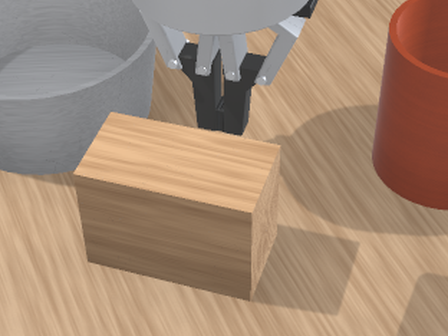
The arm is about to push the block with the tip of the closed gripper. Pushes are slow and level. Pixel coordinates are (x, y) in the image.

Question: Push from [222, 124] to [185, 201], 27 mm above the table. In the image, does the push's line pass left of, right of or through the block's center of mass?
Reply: Through it

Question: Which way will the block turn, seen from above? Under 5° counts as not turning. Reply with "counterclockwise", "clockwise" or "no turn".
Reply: no turn
